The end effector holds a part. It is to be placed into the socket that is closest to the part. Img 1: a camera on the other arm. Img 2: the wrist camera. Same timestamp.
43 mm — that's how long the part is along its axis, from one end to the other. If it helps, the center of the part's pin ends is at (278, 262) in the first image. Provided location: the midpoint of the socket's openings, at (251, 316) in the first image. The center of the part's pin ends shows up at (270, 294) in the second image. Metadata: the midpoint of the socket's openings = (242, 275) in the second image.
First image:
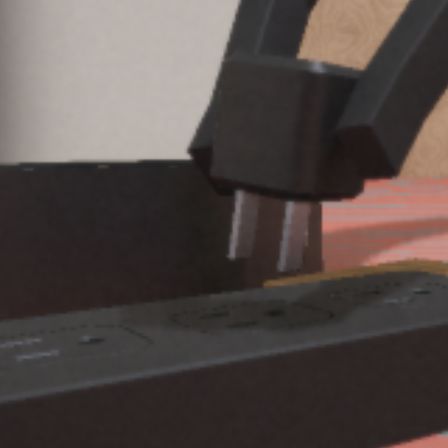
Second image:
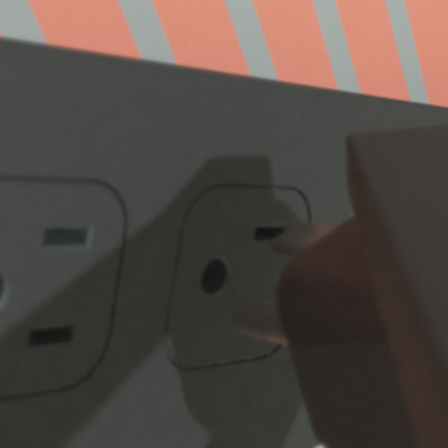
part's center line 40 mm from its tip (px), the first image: (302, 77)
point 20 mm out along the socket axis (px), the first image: (249, 221)
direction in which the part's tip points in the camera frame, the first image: [-0.14, 0.99, 0.04]
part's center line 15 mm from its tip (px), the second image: (353, 311)
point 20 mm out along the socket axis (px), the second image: (351, 312)
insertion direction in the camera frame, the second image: [-0.72, -0.17, 0.68]
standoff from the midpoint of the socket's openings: 10.8 mm
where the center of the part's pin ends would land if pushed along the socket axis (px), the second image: (214, 274)
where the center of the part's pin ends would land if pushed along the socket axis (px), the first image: (279, 312)
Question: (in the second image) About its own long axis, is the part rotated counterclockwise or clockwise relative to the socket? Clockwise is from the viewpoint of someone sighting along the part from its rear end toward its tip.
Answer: counterclockwise
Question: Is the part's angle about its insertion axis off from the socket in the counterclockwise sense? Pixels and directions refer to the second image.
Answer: Yes.
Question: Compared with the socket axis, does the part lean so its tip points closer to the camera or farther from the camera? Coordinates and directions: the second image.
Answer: farther
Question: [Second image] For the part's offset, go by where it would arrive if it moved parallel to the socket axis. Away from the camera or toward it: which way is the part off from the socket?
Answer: toward
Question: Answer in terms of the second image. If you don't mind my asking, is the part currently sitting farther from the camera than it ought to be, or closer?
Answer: closer
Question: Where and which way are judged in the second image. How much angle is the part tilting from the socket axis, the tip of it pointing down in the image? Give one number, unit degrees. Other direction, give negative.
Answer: 5
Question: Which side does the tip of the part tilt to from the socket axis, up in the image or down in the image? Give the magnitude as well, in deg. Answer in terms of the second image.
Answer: down, 5°
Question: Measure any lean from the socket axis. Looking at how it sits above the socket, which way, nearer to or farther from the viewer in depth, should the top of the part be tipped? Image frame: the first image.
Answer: Away from the viewer
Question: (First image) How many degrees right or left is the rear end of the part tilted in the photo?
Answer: 9° right.
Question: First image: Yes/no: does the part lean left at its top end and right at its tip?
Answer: no
